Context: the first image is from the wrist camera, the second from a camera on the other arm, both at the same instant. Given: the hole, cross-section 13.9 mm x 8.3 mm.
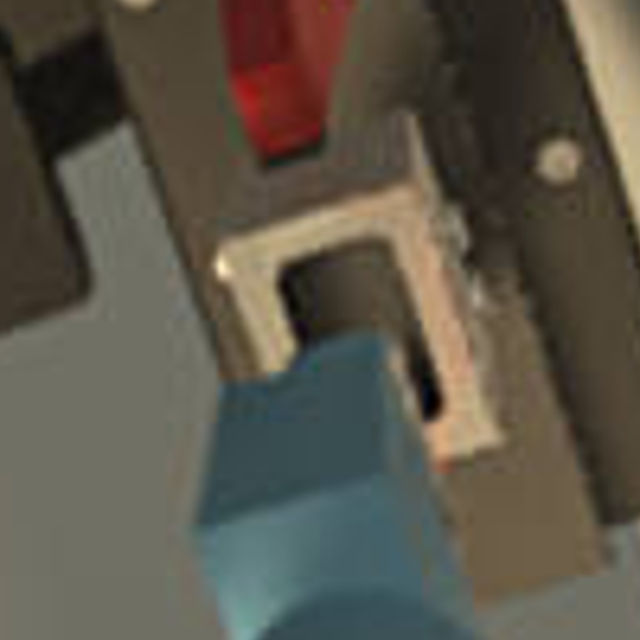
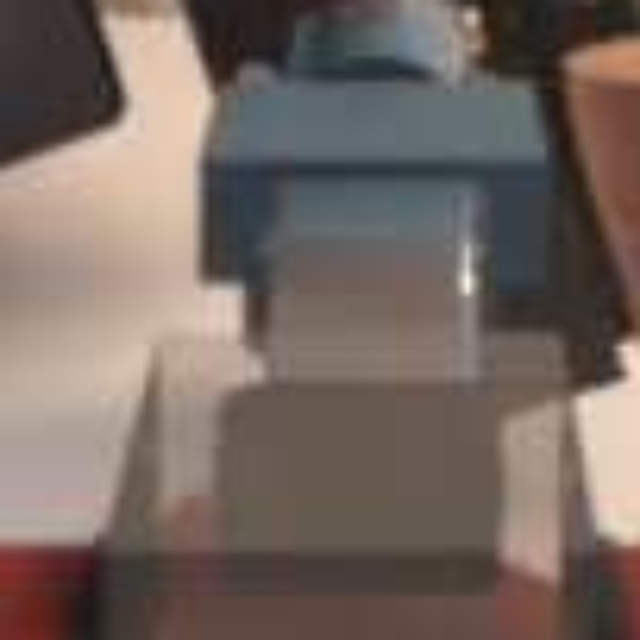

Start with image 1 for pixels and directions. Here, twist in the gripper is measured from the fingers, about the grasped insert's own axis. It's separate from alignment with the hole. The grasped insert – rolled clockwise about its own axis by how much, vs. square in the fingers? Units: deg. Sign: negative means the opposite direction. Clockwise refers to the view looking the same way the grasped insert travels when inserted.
-18
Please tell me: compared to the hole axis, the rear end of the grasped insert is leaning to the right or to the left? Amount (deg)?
0 deg
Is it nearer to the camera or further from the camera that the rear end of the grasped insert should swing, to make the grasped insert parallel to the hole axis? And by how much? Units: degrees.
0 deg
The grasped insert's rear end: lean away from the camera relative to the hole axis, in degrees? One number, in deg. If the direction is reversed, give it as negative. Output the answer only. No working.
0
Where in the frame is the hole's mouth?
(360, 342)
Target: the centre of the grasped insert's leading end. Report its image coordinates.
(371, 430)
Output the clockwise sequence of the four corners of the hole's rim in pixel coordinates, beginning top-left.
(271, 268), (385, 231), (449, 415), (335, 451)
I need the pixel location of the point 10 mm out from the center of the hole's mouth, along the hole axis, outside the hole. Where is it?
(359, 387)
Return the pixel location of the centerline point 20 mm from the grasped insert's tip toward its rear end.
(372, 555)
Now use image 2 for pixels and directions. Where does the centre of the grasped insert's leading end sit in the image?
(368, 342)
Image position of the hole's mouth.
(360, 466)
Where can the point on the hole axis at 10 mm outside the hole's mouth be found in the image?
(362, 387)
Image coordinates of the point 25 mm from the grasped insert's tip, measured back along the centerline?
(372, 207)
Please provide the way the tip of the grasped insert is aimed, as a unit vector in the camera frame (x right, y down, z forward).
[0.00, 0.18, -0.98]
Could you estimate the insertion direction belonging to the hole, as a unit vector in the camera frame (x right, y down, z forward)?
[0.00, 0.19, -0.98]
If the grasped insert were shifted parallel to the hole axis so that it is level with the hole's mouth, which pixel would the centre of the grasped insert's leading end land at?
(364, 480)
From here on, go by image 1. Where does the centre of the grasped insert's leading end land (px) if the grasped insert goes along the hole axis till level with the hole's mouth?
(372, 341)
